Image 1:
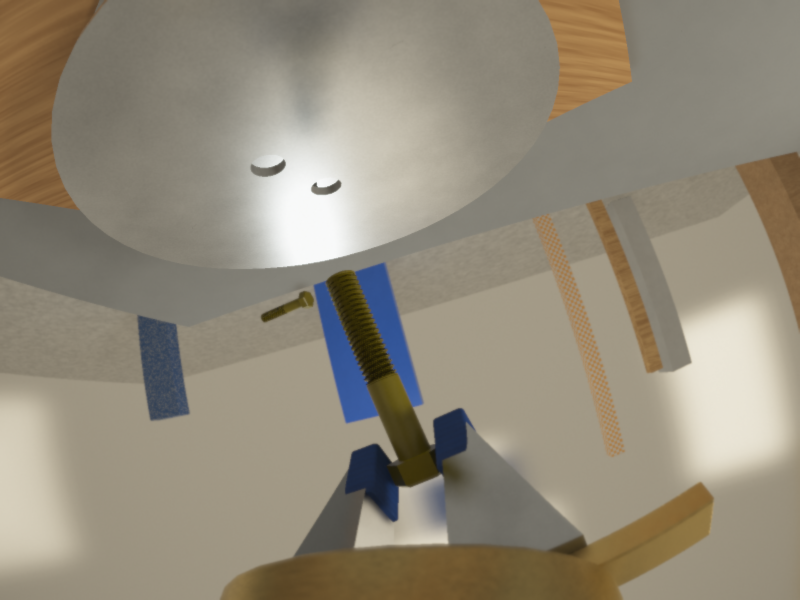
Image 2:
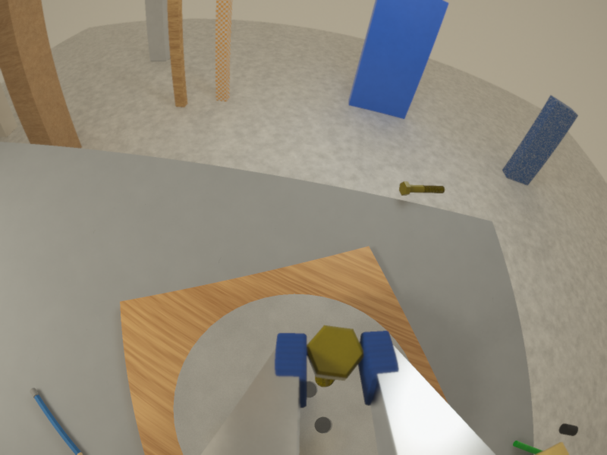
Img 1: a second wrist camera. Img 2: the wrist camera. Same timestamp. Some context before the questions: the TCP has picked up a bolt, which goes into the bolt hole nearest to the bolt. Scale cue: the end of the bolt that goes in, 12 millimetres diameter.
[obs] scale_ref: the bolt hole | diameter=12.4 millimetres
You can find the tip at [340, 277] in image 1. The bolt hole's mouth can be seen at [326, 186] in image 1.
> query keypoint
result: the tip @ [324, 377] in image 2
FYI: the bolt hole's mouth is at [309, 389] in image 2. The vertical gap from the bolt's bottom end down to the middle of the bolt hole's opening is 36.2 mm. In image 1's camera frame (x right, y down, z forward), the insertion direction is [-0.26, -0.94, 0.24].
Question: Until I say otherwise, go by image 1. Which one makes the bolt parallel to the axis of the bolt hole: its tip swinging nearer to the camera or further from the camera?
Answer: Nearer

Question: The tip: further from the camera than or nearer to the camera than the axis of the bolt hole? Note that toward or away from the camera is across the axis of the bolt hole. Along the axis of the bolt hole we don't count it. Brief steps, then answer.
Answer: Tip at [340, 277], bolt hole at [326, 186]
Gap along the axis ≈ 36.2 mm
Pushed straight in, it lands at [322, 194]
Its miss has a component of 6.0 px further from the camera
Scale that way ≈ 1.33 px/mm
Offset = 6.0 / 1.33 = 4.5 mm
Answer: Further

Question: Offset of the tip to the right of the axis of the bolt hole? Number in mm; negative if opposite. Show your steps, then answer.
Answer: Tip at [340, 277], bolt hole at [326, 186]
Gap along the axis ≈ 36.2 mm
Pushed straight in, it lands at [322, 194]
Its miss has a component of 5.4 px to the left
Scale that way ≈ 2.54 px/mm
Offset = 5.4 / 2.54 = 2.1 mm
Answer: -2.1
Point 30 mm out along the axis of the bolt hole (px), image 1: [341, 256]
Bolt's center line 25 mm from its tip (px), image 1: [365, 340]
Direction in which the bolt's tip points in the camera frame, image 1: [-0.40, -0.88, 0.27]
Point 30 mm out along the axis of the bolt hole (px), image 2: [316, 384]
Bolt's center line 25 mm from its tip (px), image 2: [327, 371]
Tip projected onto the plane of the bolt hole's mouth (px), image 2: [314, 384]

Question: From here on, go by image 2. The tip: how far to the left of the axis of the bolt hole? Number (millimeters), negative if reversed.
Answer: -3.5

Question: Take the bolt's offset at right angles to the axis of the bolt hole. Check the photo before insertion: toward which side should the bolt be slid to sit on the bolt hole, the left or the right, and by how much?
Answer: The left, 3.5 mm
